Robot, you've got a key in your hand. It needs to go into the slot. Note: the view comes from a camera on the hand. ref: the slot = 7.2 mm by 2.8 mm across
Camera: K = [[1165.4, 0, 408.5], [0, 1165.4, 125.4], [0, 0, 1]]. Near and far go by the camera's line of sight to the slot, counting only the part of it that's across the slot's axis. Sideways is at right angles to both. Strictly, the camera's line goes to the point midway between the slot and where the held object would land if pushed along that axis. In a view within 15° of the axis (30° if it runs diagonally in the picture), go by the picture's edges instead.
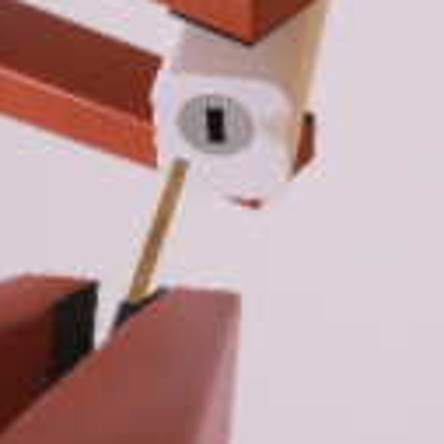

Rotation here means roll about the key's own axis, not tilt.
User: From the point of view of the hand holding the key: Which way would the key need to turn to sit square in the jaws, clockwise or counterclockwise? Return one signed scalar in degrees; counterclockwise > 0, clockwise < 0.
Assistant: 18
